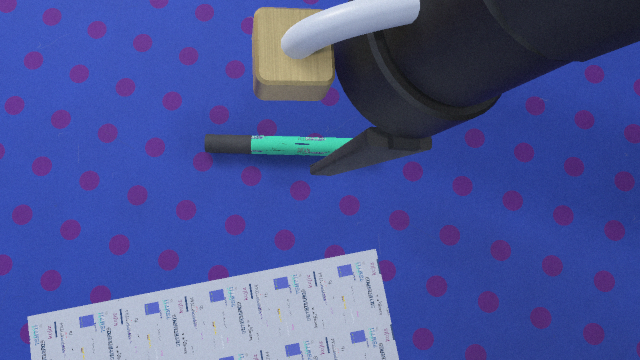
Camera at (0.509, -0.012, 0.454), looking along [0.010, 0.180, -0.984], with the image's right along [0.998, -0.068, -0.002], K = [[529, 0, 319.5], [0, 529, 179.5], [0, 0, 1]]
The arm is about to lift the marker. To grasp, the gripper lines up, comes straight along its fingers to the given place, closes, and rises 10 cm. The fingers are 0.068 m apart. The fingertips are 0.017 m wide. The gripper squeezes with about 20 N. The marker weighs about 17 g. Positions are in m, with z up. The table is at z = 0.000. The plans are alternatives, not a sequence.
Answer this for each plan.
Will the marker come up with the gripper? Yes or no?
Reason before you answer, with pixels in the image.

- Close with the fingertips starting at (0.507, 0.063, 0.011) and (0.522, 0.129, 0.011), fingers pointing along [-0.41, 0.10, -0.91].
Open fingertips: (312, 186) and (325, 110)
Their height above the table: 0.011 m
Way in: clear.
The fingers overlap it by 0.009 m from their tips.
Width at the pads: 0.015 m
Once gripped, the pads press on it about 10° from head-on.
Weight: about 17 g
Center of mass: (286, 145)
The pads can hold that.
Answer: Yes

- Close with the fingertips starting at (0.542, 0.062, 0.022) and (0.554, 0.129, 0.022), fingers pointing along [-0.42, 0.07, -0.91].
Open fingertips: (355, 183) and (362, 105)
Their height above the table: 0.022 m
Way in: clear.
Between the pads: nothing. They close 0.002 m short of it.
Answer: No

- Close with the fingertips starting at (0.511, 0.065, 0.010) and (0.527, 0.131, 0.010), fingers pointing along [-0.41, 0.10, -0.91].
Open fingertips: (318, 184) and (330, 109)
Their height above the table: 0.010 m
Way in: clear.
The fingers overlap it by 0.011 m from their tips.
Width at the pads: 0.016 m
Once gripped, the pads press on it about 10° from head-on.
Weight: about 17 g
Center of mass: (286, 145)
The pads can hold that.
Answer: Yes

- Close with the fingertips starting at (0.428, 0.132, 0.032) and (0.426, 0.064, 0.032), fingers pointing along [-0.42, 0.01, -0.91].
Open fingertips: (212, 107) and (213, 188)
Their height above the table: 0.032 m
Way in: clear.
Between the pads: nothing. They close 0.014 m short of it.
Answer: No

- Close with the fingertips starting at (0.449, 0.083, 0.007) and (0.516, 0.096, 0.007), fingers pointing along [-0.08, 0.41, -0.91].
Open fingertips: (244, 169) and (320, 149)
Their height above the table: 0.007 m
Way in: a finger hits the marker at (327, 149).
Answer: No

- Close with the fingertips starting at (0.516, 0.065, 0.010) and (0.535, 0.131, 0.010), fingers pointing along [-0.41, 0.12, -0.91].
Open fingertips: (323, 183) and (339, 108)
Their height above the table: 0.010 m
Way in: clear.
The fingers overlap it by 0.010 m from their tips.
Width at the pads: 0.016 m
Once gripped, the pads press on it about 15° from head-on.
Weight: about 17 g
Center of mass: (286, 145)
The pads can hold that.
Answer: Yes
